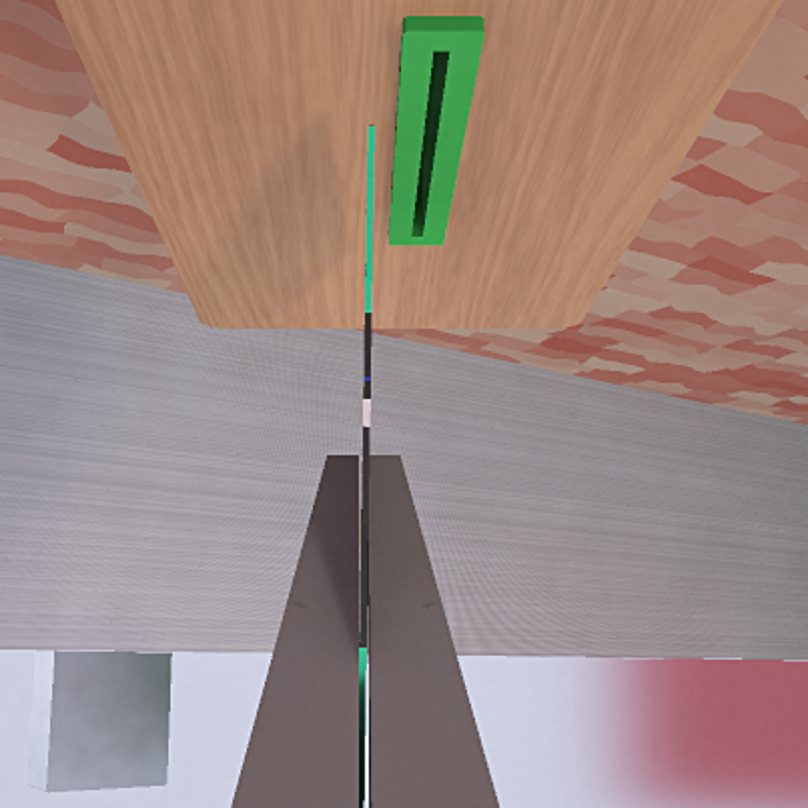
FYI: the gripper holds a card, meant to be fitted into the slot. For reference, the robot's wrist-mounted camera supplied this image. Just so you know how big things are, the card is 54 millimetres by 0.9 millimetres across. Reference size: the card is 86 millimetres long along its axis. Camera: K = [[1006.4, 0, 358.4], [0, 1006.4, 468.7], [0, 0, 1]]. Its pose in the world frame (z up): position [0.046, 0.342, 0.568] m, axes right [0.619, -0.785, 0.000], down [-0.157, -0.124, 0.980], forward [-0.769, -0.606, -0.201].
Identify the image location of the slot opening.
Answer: (427, 159)
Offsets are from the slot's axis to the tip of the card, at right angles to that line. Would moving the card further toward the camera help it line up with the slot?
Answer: Yes
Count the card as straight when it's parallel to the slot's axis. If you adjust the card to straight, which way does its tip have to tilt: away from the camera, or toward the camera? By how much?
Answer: Away from the camera, 5 degrees
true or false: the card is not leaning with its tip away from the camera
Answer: true
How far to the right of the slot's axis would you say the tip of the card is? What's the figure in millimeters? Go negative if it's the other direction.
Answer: -9.0
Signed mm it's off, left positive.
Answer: 9.0 mm
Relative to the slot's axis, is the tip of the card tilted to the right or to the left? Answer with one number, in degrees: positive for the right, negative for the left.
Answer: 1
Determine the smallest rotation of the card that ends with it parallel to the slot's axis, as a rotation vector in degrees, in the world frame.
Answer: [-2, 4, 0]
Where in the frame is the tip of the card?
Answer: (369, 204)
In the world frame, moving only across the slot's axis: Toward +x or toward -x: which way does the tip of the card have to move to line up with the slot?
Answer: +x
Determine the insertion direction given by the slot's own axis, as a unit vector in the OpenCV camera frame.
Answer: [0.00, -0.98, 0.20]
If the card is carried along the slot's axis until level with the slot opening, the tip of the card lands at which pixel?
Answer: (369, 168)
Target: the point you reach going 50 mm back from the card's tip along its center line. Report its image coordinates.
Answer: (364, 525)
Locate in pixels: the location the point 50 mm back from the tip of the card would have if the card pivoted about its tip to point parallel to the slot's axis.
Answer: (370, 522)
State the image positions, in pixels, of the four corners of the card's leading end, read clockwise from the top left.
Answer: (367, 129), (374, 129), (370, 258), (365, 258)
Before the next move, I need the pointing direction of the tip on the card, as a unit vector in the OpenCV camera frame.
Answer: [0.02, -0.99, 0.12]
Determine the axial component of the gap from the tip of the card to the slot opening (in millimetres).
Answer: 6.0 mm
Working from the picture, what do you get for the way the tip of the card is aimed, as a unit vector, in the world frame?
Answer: [0.07, 0.04, -1.00]
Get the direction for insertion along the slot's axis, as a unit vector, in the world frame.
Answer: [0.00, 0.00, -1.00]
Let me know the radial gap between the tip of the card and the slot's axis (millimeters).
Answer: 9.4 mm
